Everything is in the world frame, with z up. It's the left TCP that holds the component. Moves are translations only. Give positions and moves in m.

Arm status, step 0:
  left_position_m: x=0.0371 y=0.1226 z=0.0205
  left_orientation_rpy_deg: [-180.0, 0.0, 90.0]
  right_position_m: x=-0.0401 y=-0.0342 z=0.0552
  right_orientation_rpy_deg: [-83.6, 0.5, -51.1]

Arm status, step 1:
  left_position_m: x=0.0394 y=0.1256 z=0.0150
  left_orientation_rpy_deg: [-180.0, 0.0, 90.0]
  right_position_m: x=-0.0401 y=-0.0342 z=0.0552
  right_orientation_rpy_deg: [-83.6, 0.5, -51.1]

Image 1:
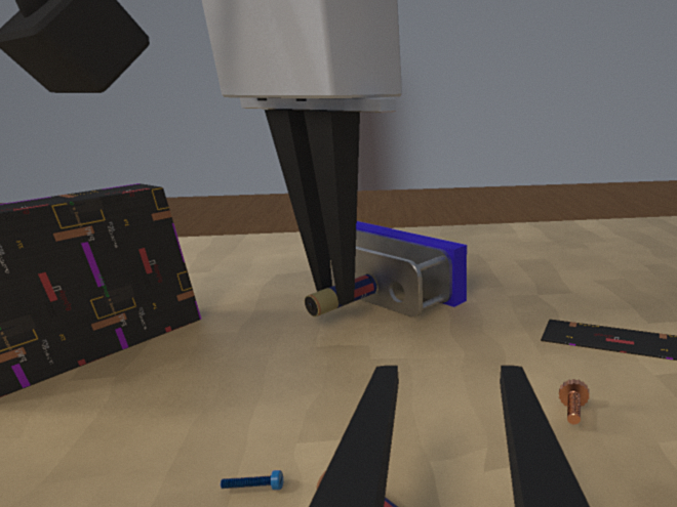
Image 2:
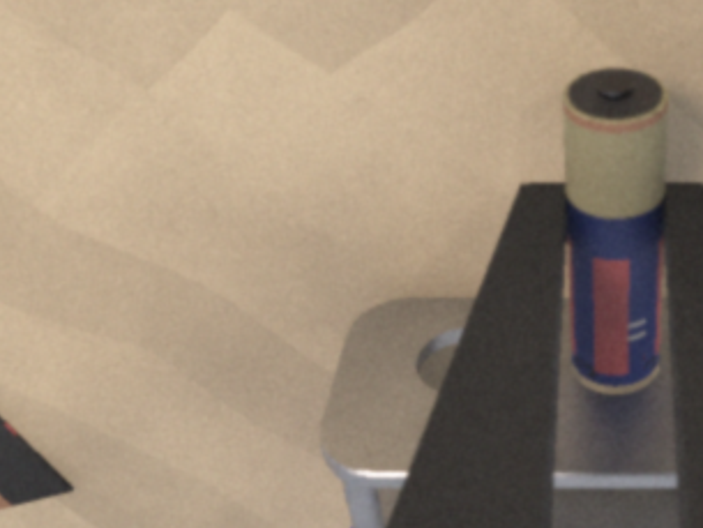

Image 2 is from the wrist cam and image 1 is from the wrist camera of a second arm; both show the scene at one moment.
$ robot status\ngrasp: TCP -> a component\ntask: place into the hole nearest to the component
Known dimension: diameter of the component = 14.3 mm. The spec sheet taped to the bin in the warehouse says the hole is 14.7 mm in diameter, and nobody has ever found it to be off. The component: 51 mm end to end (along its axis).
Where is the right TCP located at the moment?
x=-0.0401 y=-0.0342 z=0.0552
